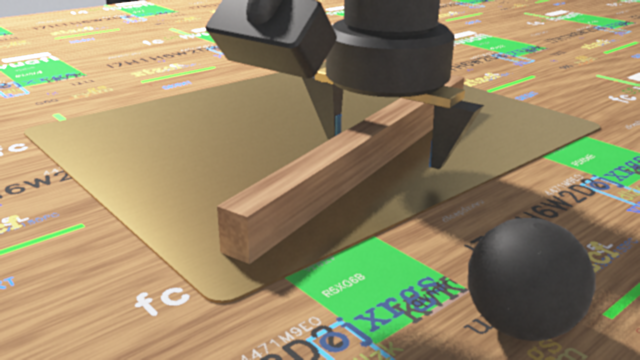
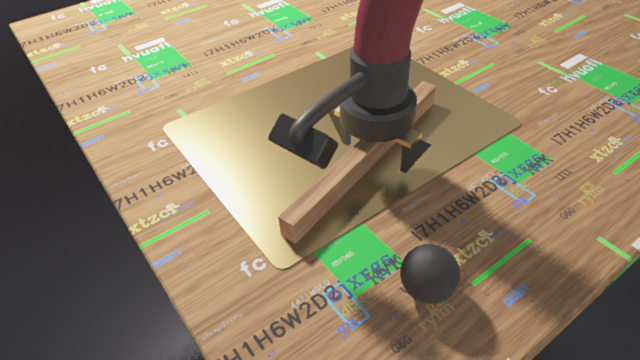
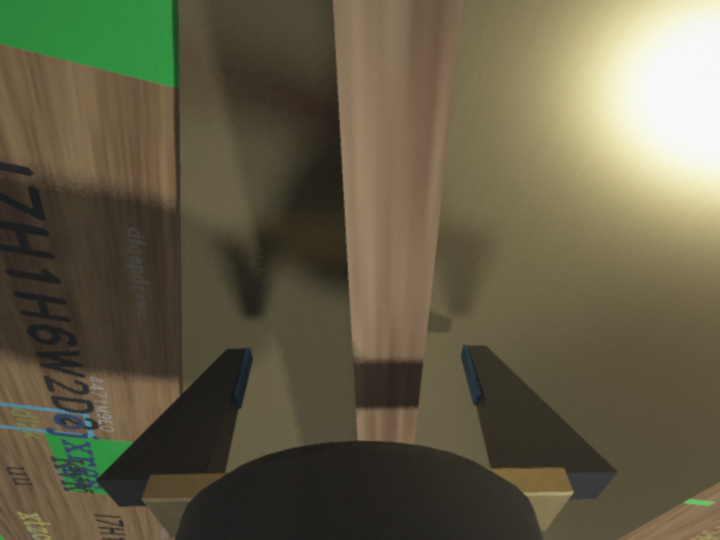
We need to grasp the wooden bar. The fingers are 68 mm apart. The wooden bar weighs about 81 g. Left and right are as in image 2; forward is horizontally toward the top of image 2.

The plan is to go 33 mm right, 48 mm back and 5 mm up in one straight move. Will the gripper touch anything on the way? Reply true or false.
true
